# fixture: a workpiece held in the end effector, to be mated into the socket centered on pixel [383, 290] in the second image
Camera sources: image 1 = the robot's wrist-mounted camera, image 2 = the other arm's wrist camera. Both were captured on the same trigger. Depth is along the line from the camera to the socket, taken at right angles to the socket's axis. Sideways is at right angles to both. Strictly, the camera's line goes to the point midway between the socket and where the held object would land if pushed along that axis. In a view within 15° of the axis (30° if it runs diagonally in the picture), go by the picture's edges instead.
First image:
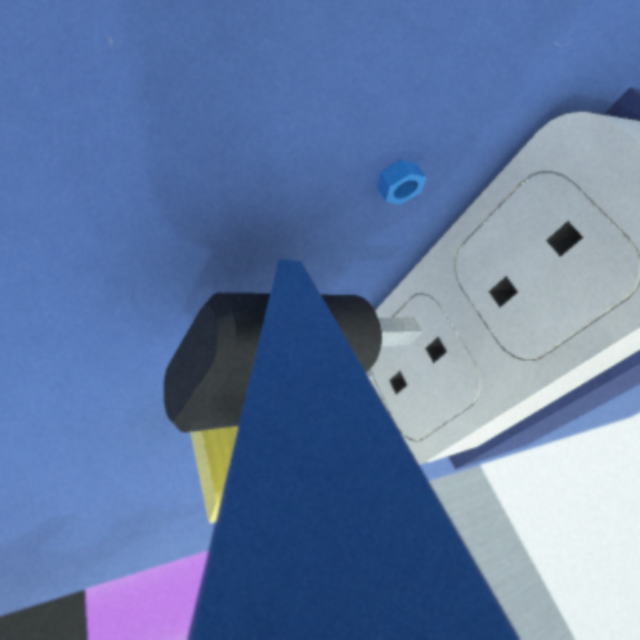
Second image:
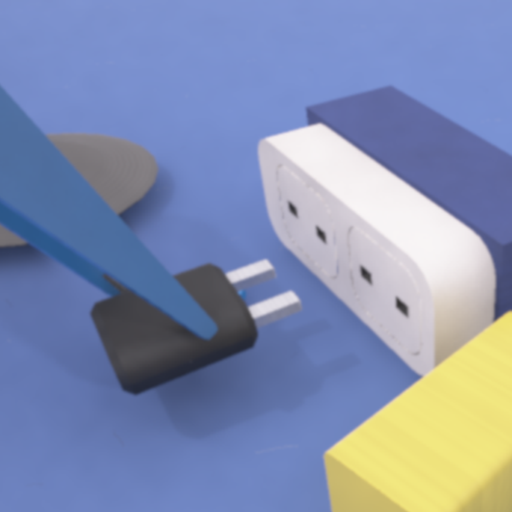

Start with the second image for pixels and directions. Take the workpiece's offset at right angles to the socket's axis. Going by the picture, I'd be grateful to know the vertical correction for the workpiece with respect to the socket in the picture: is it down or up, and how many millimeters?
Down, 14.0 mm
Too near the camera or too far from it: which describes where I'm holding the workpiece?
Too far from it.
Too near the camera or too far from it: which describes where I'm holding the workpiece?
Too far from it.
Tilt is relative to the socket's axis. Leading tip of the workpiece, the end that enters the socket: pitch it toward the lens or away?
Away
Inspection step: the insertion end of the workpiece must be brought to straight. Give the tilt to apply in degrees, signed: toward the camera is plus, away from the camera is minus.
-5°
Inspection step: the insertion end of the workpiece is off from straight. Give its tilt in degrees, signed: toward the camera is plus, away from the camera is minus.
5°
